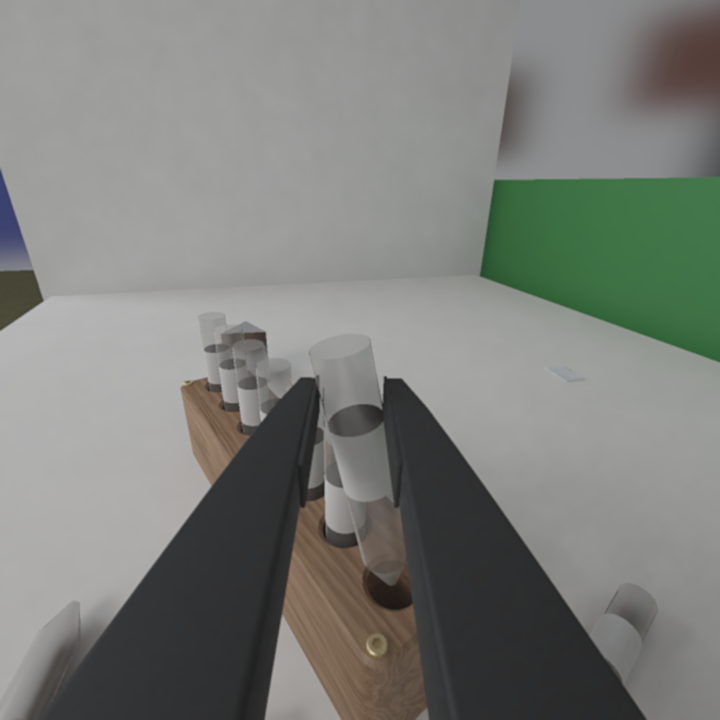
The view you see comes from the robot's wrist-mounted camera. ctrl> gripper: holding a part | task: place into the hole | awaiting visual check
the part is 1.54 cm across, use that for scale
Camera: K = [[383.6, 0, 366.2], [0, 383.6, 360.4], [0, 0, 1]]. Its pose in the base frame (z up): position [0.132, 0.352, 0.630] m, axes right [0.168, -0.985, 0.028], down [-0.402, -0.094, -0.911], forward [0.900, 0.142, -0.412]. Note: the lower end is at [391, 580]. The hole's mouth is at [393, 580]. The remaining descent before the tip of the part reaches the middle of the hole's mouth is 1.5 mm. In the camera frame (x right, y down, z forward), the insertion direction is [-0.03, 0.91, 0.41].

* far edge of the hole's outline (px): [395, 557]
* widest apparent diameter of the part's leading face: 11 px
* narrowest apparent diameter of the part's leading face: 10 px
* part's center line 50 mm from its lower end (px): [365, 463]
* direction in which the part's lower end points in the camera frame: [0.17, 0.90, 0.41]
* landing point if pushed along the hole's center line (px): [391, 583]
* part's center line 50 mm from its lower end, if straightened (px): [401, 460]
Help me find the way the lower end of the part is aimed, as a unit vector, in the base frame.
[0.04, -0.20, -0.98]
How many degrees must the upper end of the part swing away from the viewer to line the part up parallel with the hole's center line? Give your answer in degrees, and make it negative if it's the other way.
2
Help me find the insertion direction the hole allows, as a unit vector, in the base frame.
[0.00, 0.00, -1.00]
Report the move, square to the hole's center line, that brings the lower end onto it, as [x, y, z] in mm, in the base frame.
[1.2, -0.7, 0.0]
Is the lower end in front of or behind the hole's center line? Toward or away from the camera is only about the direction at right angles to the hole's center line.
in front
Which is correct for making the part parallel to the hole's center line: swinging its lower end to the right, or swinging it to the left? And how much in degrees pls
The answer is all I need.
left, 11°
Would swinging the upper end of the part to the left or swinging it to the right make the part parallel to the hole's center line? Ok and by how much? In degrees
right, 11°
